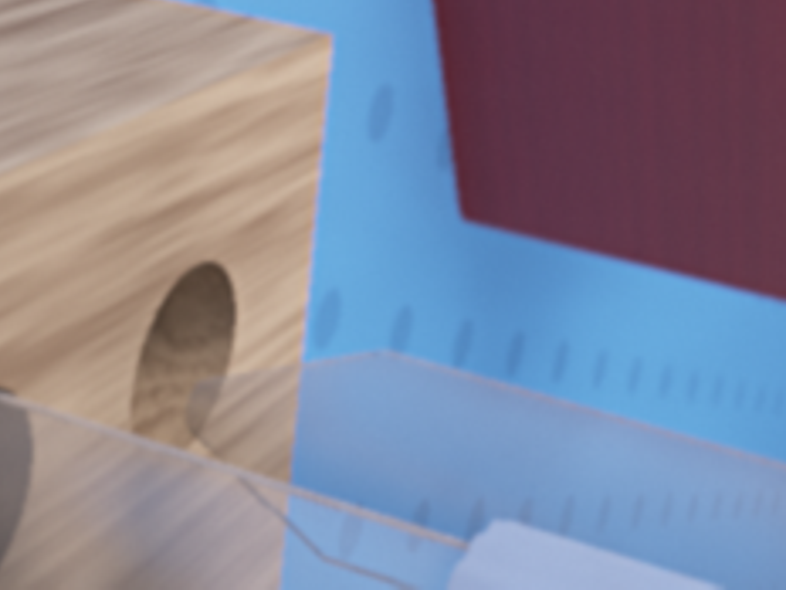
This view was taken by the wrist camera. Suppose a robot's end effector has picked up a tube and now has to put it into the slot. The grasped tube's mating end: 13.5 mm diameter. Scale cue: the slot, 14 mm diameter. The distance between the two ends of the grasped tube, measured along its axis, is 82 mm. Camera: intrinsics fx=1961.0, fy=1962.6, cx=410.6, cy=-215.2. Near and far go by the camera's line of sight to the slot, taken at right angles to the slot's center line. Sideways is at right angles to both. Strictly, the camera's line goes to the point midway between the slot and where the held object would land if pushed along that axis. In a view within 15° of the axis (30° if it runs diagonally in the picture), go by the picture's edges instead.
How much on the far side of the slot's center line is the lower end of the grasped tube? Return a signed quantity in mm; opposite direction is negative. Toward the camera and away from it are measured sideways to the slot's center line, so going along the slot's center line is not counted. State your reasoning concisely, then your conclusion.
Leading end at [197, 405], slot at [186, 361]
Gap along the axis ≈ 3.5 mm
Pushed straight in, it lands at [153, 391]
Its miss has a component of 22.2 px toward the camera
Scale that way ≈ 6.54 px/mm
Offset = 22.2 / 6.54 = 3.4 mm
So: -3.4
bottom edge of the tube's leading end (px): [190, 430]
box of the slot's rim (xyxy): [130, 261, 236, 464]
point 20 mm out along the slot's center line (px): [449, 441]
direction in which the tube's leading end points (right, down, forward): [-0.90, -0.14, 0.40]
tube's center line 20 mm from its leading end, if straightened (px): [472, 490]
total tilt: 0°
